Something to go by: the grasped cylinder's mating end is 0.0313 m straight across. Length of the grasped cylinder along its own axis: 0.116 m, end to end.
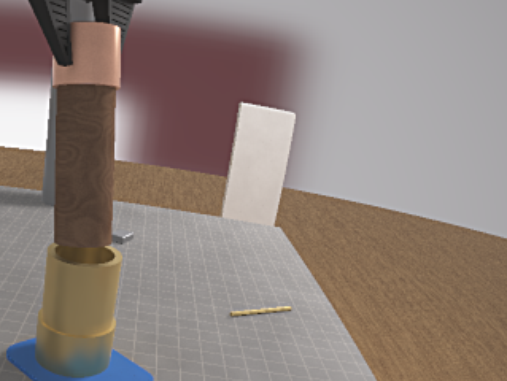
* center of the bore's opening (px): (84, 252)
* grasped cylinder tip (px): (82, 242)
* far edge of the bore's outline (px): (86, 242)
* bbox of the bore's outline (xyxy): [54, 241, 114, 264]
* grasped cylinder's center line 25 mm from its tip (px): (83, 196)
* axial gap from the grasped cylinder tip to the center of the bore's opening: 5.1 mm
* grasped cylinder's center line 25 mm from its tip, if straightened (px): (87, 198)
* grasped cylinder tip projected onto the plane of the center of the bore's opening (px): (81, 251)

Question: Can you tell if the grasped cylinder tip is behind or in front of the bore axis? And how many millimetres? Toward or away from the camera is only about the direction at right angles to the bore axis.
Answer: Can't tell exactly from this view: probably between 2.0 mm in front and 9.0 mm behind. I'd look again from closer, or from another side.

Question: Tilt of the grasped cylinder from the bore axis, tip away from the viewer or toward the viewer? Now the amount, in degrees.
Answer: 10° toward

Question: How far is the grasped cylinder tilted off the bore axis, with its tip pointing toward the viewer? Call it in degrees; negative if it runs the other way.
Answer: 10
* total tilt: 11°
